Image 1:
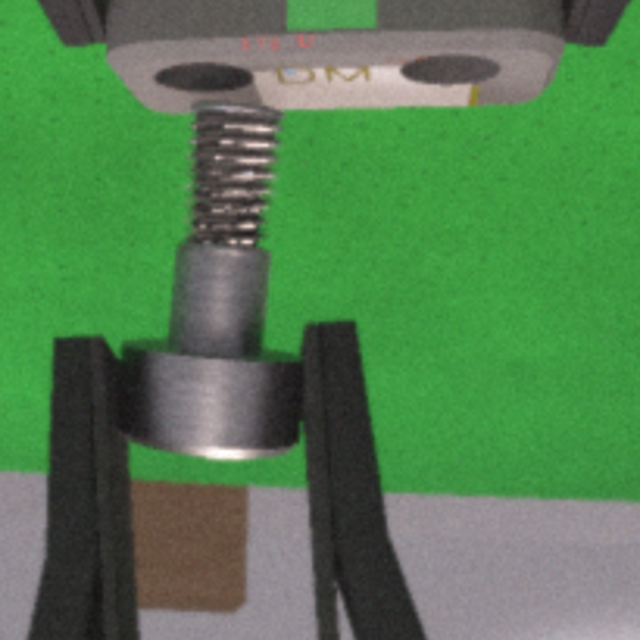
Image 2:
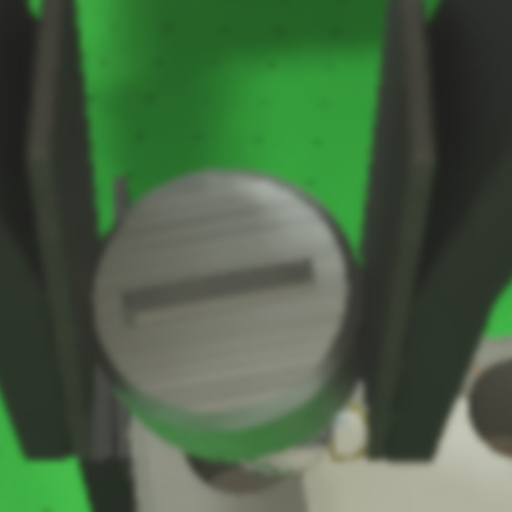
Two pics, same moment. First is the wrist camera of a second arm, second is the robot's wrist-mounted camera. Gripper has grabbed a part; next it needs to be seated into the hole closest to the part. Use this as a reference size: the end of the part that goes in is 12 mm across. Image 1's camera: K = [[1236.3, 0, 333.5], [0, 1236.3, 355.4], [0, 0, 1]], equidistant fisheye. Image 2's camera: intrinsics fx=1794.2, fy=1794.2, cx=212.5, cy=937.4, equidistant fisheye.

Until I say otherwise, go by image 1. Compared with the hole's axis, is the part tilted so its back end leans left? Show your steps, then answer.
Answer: Tip at (238, 107)
30 mm back along its center line: (214, 354)
If it were straight, that would be at (238, 356)
The difference has a component of 23.8 px left
At about 8.39 px/mm, that's 23.8 / 8.39 = 2.8 mm
Its back end leans asin(2.8 / 30) = 5° that way, so its tip points right
So: yes
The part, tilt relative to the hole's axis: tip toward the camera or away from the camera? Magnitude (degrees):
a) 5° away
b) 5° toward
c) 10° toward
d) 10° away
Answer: c
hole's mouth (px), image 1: (204, 78)
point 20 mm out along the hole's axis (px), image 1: (203, 239)
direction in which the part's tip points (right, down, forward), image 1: [0.10, -0.99, -0.08]
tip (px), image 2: (280, 423)
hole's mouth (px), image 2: (241, 441)
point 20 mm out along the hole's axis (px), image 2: (232, 354)
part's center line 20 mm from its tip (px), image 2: (253, 366)
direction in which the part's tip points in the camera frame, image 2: [0.16, -0.02, 0.99]
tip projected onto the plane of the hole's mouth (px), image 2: (281, 438)
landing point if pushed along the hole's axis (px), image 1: (238, 77)
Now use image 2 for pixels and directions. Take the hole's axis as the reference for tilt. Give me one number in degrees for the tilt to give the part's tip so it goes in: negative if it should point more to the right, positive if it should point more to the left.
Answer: +6°
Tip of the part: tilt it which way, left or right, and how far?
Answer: 6° to the left
